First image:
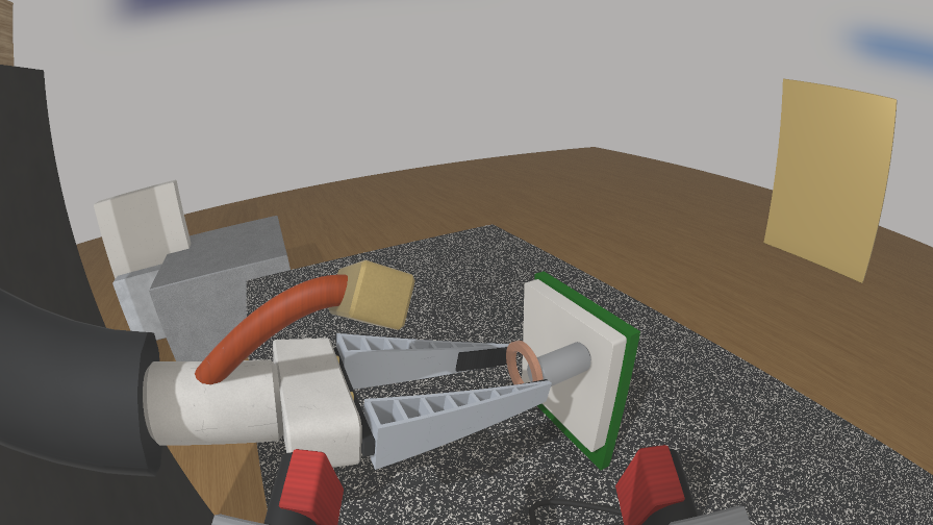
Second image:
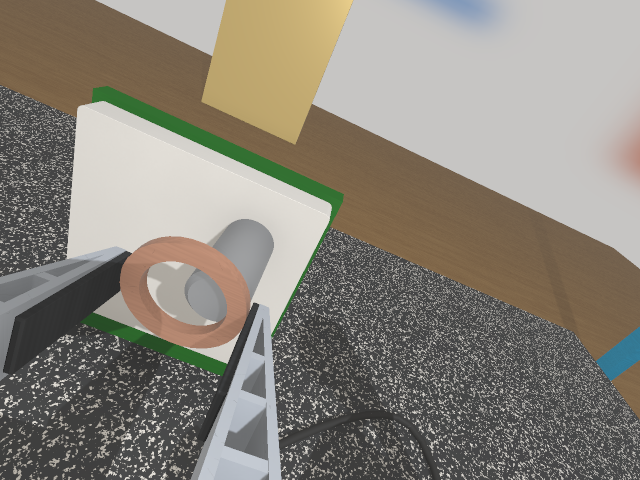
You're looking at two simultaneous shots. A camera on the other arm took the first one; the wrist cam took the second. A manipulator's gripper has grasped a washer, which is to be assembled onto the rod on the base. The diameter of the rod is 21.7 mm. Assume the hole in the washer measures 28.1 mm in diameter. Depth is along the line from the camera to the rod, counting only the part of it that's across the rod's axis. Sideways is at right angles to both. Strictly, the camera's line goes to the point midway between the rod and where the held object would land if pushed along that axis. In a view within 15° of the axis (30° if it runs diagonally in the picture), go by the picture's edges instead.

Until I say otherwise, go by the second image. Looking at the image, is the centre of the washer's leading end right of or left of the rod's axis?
left

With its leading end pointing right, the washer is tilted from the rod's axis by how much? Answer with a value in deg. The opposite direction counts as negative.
1.3

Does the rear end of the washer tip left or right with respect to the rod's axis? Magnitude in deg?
left, 1.3°
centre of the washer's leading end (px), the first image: [526, 369]
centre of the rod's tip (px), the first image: [534, 375]
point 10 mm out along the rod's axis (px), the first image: [521, 381]
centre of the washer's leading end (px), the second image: [189, 291]
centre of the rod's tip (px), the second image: [214, 301]
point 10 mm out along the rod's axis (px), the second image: [201, 322]
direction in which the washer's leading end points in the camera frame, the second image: [0.13, -0.47, 0.87]
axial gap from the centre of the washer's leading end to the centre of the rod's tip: 0.6 mm
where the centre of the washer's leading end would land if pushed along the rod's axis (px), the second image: [190, 290]
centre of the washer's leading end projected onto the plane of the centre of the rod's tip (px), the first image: [527, 368]
